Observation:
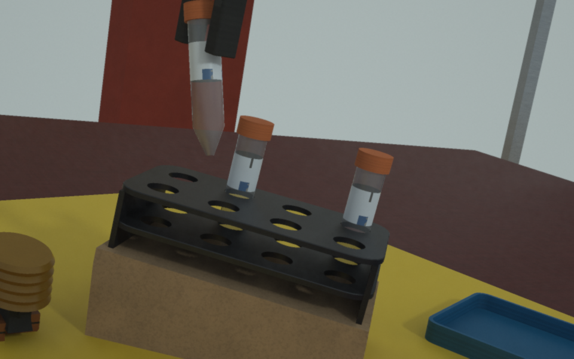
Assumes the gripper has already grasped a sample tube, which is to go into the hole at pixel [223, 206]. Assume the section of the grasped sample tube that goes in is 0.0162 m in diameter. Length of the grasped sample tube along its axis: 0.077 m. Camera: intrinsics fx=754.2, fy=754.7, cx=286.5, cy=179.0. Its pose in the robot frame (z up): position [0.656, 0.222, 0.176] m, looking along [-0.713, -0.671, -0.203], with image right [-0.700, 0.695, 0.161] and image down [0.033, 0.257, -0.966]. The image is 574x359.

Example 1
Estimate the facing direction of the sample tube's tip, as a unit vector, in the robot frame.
[-0.03, 0.26, -0.97]

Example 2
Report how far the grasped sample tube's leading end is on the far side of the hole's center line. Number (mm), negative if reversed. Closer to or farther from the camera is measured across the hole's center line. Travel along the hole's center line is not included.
1

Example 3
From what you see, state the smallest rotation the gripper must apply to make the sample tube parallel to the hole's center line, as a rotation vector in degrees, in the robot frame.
[-19, -4, -1]

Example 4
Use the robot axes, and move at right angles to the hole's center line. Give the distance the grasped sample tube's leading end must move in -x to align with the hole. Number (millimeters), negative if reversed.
9

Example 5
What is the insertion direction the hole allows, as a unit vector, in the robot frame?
[0.05, -0.07, -1.00]

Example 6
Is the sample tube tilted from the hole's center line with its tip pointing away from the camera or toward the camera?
toward

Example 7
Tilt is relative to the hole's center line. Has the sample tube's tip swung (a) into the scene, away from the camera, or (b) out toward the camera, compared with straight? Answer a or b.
b

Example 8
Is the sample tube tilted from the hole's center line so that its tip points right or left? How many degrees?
right, 15.8°

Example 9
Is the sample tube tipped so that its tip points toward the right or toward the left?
Its tip points toward the right.
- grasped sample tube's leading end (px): (210, 155)
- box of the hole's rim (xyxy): [207, 200, 239, 211]
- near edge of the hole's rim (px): (223, 210)
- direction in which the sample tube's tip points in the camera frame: [0.04, 1.00, 0.04]
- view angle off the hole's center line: 74.5°
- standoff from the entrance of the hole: 24 mm
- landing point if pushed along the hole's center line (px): (199, 200)
